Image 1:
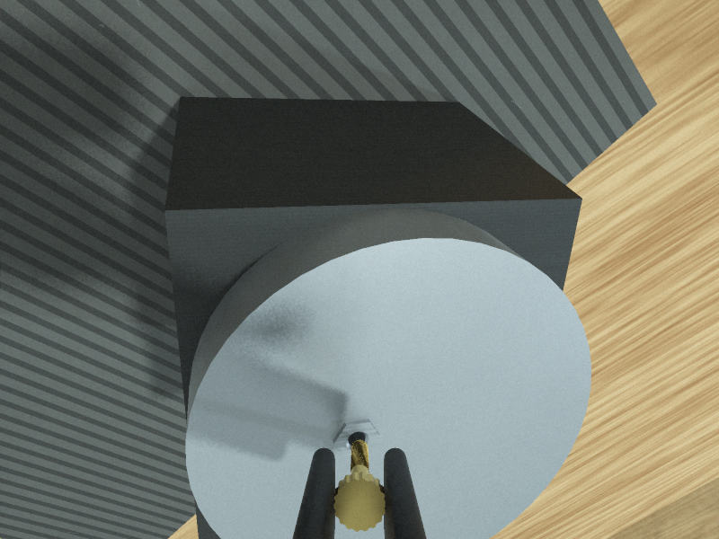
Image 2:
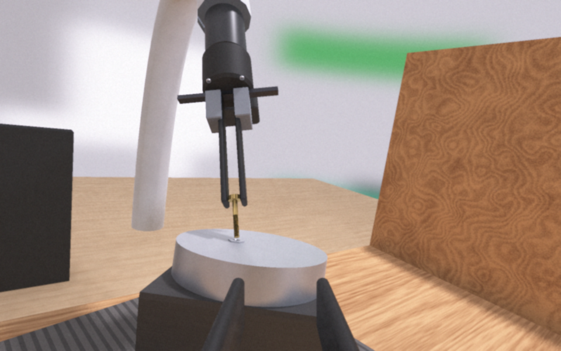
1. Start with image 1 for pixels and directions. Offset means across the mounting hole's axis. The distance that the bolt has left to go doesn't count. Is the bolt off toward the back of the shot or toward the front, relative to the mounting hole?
Toward the back
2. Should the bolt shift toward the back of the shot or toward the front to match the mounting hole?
Toward the front
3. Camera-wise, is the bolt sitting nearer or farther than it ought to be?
farther
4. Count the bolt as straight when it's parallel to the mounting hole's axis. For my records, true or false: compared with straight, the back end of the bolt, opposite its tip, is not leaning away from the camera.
True
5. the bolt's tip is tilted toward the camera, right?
no
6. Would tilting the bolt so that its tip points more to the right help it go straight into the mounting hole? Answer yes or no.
no
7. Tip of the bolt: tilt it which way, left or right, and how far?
6° to the left
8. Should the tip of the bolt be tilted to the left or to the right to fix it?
The tip should be tilted to the left.
